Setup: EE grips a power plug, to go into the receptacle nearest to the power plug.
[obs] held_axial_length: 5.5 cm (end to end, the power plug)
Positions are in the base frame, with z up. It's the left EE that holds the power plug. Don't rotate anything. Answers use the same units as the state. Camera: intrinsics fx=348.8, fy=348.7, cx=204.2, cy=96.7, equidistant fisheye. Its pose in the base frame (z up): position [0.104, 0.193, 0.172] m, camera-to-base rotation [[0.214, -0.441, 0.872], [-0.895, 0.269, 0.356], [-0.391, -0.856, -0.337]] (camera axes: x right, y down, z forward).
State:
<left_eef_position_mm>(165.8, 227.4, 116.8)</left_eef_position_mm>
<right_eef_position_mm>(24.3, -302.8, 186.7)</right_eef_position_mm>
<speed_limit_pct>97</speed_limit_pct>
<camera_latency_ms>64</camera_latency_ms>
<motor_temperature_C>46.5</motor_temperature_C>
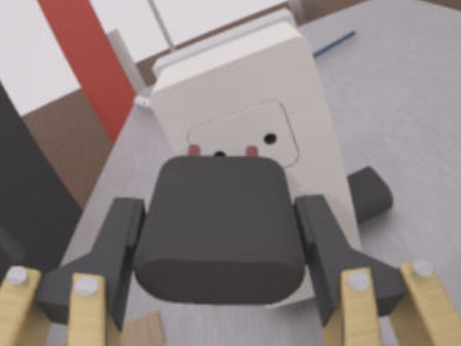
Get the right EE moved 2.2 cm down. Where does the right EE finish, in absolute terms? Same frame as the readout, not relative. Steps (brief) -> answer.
Now at (24.3, -302.8, 186.7)
Move by (0.0, 0.0, -22.0)
x: 24.3 + 0.0 = 24.3
y: -302.8 + 0.0 = -302.8
z: 186.7 - 22.0 = 164.7
So: (24.3, -302.8, 164.7)

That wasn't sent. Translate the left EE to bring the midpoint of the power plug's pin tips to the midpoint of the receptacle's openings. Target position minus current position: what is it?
(7.0, -4.9, -5.6)
